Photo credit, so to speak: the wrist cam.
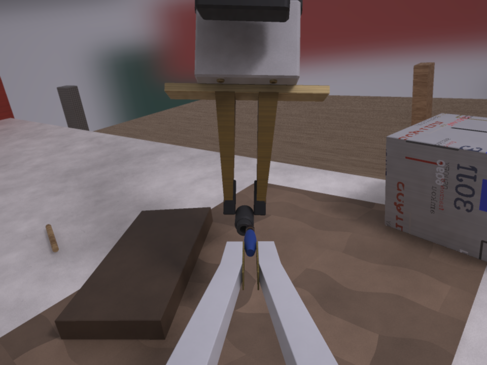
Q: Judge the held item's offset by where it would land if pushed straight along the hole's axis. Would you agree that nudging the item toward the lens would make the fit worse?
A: Yes

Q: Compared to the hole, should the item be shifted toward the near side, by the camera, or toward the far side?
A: Toward the far side, 14.2 mm.

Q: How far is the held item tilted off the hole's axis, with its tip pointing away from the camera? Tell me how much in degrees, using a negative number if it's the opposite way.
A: 2.9

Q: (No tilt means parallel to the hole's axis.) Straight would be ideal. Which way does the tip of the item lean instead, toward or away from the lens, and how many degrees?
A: Away from the lens, 2.9°

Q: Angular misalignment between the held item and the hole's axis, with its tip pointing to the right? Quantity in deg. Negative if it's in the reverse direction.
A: -0.3

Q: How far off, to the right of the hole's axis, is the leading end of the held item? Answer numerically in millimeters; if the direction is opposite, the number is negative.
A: 3.6

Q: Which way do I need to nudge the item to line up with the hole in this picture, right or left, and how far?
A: Left, 3.6 mm
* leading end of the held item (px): (250, 228)
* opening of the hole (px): (244, 229)
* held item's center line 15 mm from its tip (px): (250, 241)
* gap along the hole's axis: 23.1 mm
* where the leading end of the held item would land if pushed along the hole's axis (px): (250, 210)
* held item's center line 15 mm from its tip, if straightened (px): (250, 242)
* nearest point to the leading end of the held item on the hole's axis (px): (243, 249)
